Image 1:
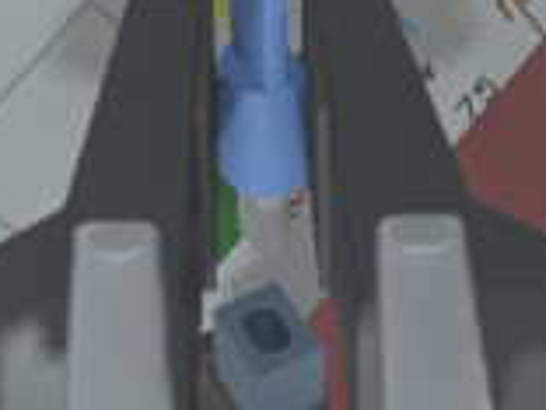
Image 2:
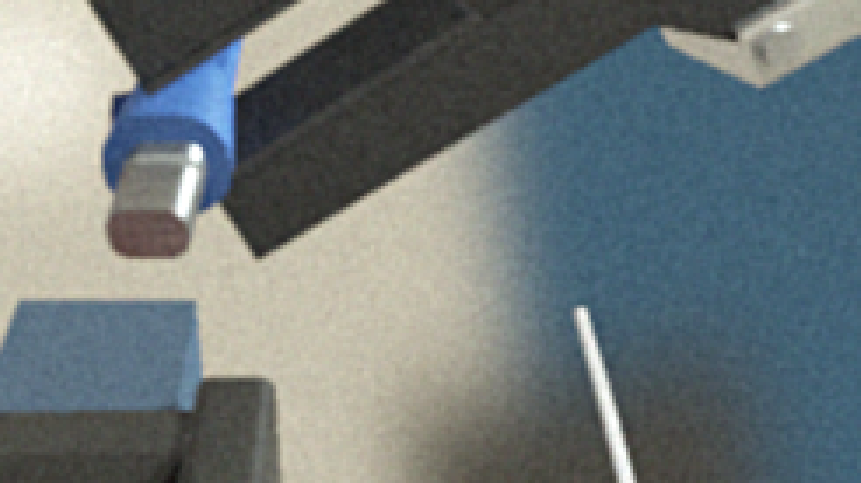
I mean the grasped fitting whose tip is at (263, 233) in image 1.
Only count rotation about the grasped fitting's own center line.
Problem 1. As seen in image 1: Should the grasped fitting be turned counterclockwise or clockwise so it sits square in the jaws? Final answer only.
clockwise
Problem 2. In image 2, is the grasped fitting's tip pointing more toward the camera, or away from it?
toward
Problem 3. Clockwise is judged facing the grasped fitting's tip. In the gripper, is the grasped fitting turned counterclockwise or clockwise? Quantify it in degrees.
clockwise, 28°
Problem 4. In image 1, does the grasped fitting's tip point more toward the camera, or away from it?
away
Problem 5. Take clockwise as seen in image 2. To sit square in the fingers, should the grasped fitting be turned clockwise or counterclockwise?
counterclockwise
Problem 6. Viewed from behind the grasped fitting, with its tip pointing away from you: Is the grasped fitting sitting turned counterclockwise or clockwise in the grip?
counterclockwise
